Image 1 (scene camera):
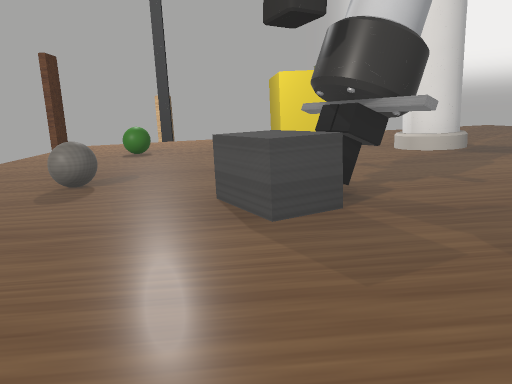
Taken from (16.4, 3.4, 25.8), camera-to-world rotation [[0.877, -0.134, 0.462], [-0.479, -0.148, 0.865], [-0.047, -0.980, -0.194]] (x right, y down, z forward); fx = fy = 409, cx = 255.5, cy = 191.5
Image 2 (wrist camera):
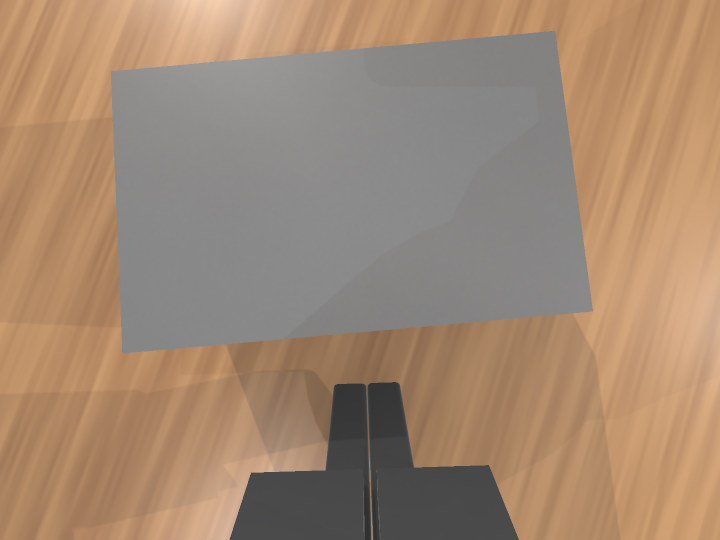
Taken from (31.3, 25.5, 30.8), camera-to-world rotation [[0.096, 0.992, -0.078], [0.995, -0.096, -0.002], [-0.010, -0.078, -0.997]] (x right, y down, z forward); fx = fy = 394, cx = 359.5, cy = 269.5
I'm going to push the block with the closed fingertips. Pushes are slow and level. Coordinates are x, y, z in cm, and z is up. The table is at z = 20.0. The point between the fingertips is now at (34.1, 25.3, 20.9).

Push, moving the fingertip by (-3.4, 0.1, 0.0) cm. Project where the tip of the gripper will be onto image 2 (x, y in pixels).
(358, 274)

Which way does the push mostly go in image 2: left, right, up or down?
up

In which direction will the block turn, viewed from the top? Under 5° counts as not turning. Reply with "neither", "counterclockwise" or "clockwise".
neither
